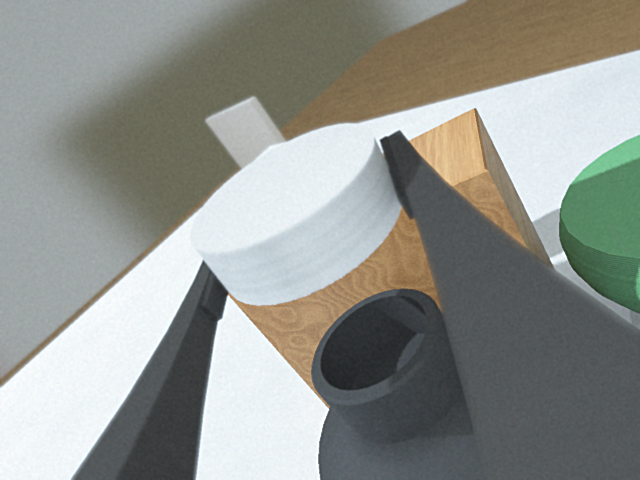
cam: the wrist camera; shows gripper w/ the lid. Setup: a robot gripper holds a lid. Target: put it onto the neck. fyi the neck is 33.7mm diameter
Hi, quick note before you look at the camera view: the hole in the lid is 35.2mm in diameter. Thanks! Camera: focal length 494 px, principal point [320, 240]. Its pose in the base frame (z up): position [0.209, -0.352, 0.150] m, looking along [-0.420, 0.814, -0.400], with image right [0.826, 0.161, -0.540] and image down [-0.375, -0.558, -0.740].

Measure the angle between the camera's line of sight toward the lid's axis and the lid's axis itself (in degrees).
63°
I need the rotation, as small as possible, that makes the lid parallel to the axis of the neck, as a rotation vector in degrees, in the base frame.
[-3, -6, 0]
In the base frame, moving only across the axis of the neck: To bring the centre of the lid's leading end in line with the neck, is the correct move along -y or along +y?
-y
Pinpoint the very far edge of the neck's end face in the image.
[349, 308]
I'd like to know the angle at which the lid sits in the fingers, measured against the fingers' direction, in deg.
90°
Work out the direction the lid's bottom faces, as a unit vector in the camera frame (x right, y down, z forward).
[0.46, 0.75, 0.48]
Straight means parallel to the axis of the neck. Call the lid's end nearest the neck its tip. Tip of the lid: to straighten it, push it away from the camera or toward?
Toward
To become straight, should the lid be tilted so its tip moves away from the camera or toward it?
It should be tilted so its tip moves toward the camera.
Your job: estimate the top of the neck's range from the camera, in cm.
11.5 cm
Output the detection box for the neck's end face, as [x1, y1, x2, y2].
[312, 288, 436, 400]
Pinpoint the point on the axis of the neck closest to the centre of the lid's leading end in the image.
[297, 242]
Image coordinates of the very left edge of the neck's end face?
[314, 382]
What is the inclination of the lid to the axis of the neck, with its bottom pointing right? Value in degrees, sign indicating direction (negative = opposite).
-4
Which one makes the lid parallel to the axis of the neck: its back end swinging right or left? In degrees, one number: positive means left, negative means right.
4
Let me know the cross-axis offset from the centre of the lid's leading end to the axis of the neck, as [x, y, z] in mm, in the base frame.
[-3.1, -1.0, 0.0]
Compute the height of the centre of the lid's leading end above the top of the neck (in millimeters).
30.0 mm
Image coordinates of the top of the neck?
[371, 339]
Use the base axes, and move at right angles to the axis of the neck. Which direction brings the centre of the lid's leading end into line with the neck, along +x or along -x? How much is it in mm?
-x, 3.1 mm
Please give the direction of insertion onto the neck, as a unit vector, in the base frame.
[0.00, 0.00, -1.00]
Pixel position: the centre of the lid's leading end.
[310, 233]
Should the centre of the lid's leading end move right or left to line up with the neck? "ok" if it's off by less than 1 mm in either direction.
Left
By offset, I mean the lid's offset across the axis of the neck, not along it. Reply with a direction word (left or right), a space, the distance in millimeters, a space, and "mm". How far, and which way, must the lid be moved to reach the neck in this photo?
left 3.2 mm
